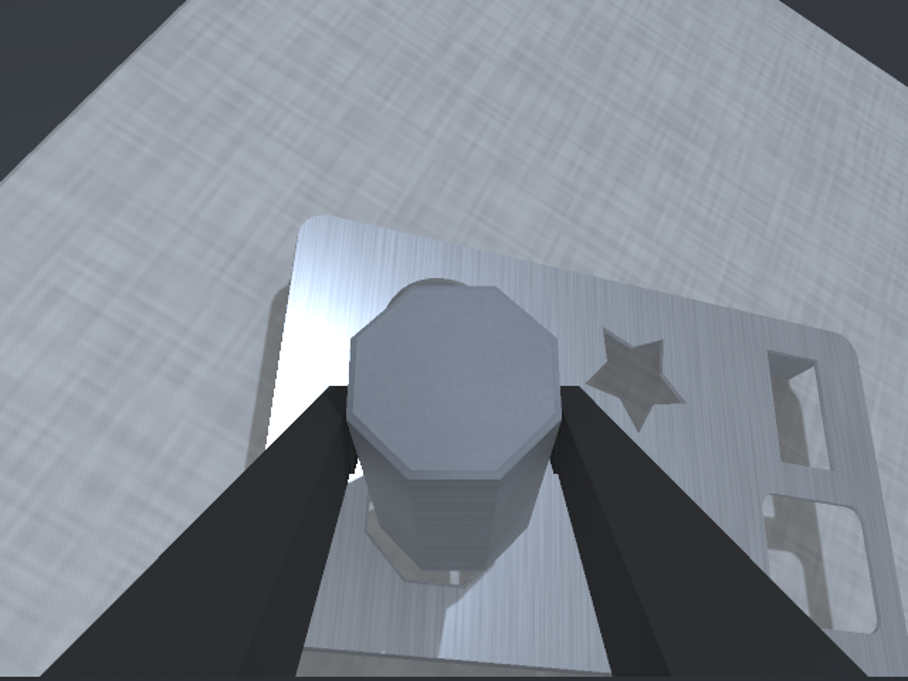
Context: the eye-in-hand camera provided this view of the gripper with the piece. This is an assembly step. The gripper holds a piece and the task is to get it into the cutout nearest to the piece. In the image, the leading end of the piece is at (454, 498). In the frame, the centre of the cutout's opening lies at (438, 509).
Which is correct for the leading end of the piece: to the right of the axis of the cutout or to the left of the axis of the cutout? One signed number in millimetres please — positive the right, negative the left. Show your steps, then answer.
Leading end at (454, 498), cutout at (438, 509)
Gap along the axis ≈ 11.5 mm
Pushed straight in, it lands at (438, 509)
Its miss has a component of 0.0 px to the right
Scale that way ≈ 3.77 px/mm
Offset = 0.0 / 3.77 = 0.0 mm
Answer: 0.0
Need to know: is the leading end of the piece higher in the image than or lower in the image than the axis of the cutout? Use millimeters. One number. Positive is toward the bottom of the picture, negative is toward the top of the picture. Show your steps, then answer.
Leading end at (454, 498), cutout at (438, 509)
Gap along the axis ≈ 11.5 mm
Pushed straight in, it lands at (438, 509)
Its miss has a component of 0.0 px toward the bottom of the picture
Scale that way ≈ 3.92 px/mm
Offset = 0.0 / 3.92 = 0.0 mm
Answer: 0.0
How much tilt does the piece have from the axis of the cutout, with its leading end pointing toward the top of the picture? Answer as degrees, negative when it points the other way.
-1
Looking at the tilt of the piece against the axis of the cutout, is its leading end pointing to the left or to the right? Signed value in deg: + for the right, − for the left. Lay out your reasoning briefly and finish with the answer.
Leading end at (454, 498)
50 mm back along its center line: (454, 424)
If it were straight, that would be at (541, 435)
The difference has a component of 81.9 px to the left
At about 4.92 px/mm, that's 81.9 / 4.92 = 16.6 mm
Its rear end leans asin(16.6 / 50) = 19° that way, so its leading end points to the right
Answer: +19
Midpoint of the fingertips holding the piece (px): (453, 413)
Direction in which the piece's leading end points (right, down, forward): [0.00, 0.44, 0.90]
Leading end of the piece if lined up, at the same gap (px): (453, 498)
